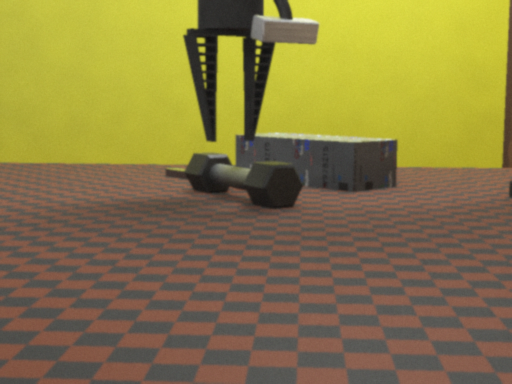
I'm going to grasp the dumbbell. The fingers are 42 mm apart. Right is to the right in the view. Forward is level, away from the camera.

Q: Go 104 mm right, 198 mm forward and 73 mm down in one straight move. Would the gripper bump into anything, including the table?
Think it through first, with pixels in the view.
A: Path of the gripper's tip: (230, 140) to (310, 185)
Height above the table: 64 mm to -9 mm
After 124 mm, a finger hits the box at (295, 138).
Answer: Yes
